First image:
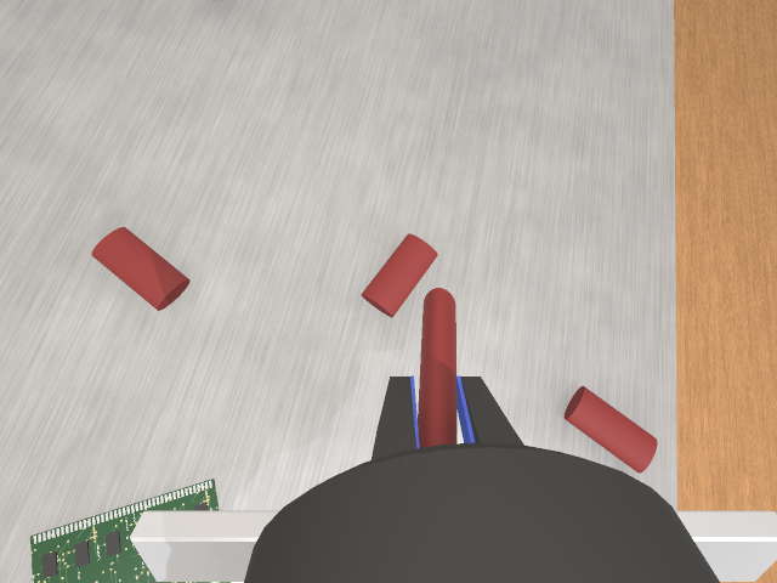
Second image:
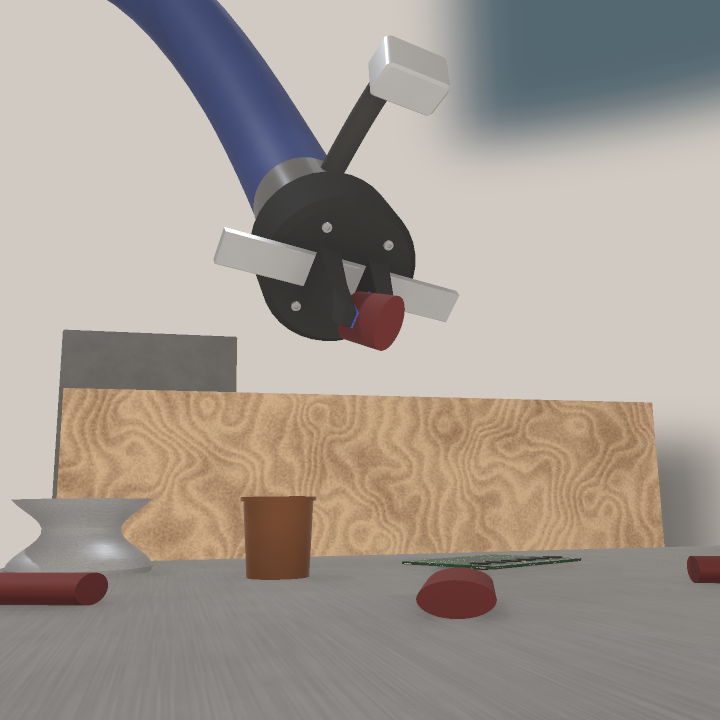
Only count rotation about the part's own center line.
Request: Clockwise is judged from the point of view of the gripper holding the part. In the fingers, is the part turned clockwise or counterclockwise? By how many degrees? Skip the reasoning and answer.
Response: Counterclockwise, 8 degrees
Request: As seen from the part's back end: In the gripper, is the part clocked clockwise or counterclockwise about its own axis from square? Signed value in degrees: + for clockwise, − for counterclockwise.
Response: -8
